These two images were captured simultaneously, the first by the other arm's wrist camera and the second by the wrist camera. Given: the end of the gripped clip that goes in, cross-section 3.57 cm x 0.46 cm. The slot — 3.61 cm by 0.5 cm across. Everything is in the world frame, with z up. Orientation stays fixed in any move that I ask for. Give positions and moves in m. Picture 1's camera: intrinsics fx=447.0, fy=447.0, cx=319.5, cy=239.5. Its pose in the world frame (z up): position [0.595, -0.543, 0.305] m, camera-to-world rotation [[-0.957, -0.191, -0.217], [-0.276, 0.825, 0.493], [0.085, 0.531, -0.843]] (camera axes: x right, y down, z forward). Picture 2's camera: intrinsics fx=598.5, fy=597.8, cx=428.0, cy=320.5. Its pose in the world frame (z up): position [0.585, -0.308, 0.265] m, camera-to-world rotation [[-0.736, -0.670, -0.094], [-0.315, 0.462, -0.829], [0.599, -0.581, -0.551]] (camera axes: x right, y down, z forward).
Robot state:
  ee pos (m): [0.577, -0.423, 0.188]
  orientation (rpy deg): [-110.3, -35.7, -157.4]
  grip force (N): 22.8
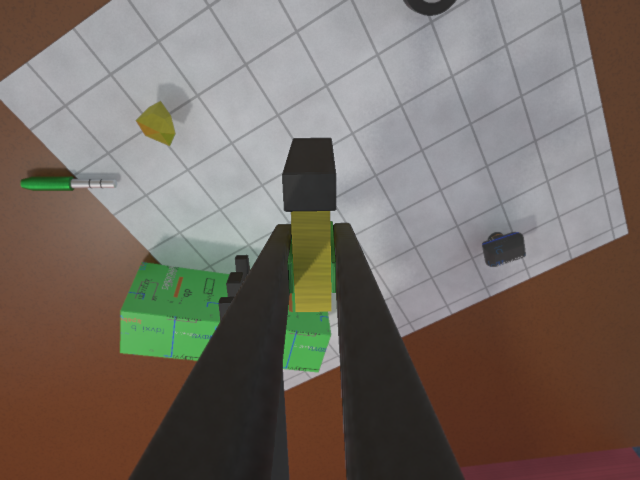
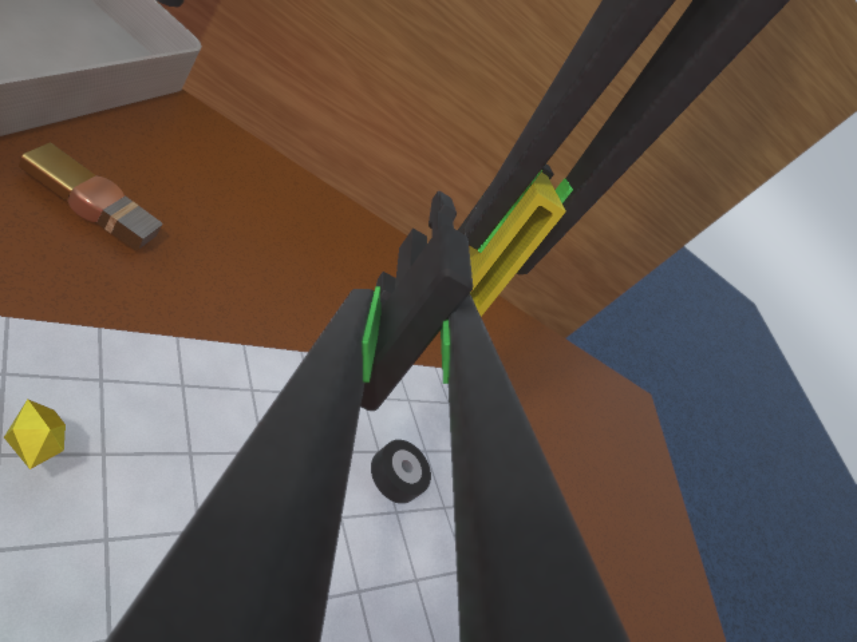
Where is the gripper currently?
[0.577, -0.423, 0.188]
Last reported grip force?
22.8 N
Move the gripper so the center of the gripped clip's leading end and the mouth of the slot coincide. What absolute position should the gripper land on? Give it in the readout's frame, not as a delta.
[0.554, -0.436, 0.197]
